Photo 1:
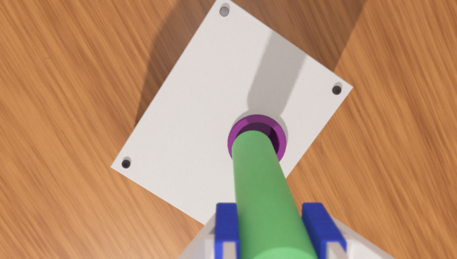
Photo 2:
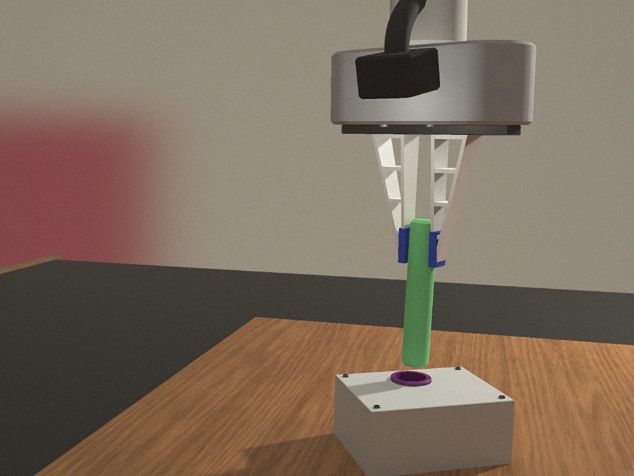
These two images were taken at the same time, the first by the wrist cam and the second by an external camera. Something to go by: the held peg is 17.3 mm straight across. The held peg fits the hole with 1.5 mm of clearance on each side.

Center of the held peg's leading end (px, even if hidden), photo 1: (252, 148)
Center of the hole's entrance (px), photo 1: (257, 144)
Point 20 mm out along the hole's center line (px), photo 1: (261, 156)
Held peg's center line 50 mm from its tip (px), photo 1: (263, 198)
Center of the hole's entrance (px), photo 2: (410, 376)
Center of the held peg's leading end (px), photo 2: (414, 365)
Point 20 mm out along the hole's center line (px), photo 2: (412, 346)
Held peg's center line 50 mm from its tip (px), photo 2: (419, 288)
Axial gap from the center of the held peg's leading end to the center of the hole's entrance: 8.4 mm
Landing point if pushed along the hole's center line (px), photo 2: (414, 377)
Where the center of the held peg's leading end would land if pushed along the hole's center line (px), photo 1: (250, 143)
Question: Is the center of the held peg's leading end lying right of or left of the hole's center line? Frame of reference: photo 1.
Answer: Left
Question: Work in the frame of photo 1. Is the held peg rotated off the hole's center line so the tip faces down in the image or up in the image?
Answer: Up
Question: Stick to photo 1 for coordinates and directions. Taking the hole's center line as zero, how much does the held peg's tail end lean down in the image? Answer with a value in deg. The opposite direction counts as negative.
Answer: 3
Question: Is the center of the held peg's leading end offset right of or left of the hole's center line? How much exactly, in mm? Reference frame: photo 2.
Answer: Right, 2.2 mm
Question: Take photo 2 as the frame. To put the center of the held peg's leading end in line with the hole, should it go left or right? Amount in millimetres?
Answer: Left, 2.2 mm
